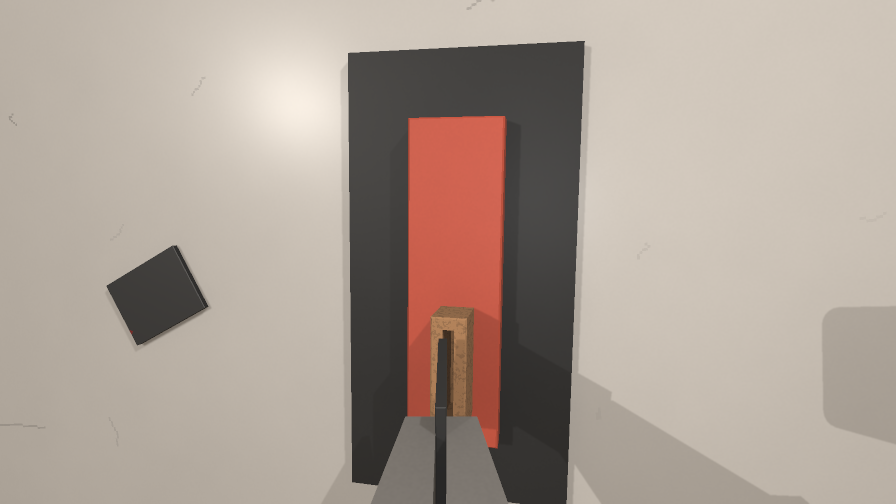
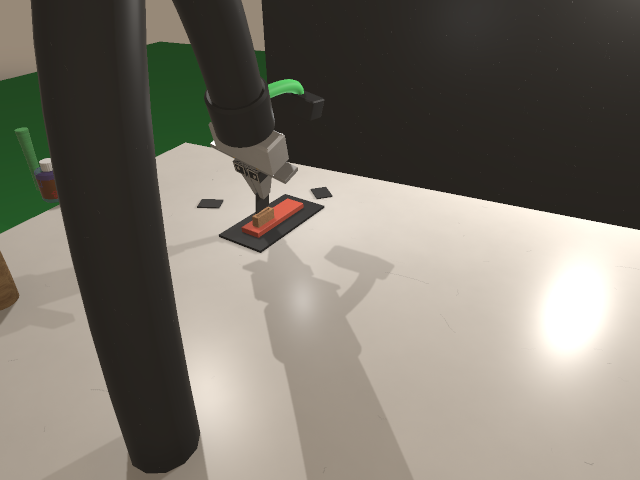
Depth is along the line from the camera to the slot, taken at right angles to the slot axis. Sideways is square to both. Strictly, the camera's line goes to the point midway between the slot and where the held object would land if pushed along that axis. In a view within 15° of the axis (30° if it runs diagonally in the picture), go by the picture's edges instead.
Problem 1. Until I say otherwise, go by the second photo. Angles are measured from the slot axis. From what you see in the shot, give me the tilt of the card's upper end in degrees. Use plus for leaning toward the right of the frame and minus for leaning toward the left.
3°

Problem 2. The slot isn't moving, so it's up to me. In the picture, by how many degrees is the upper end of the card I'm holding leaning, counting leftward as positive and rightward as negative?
-3°

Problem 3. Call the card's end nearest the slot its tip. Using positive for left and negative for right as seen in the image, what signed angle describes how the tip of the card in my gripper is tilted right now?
3°

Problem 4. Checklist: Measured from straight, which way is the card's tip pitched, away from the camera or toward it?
The tip is pitched 12° away from the camera.

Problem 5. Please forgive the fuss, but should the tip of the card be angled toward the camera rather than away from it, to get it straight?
Yes
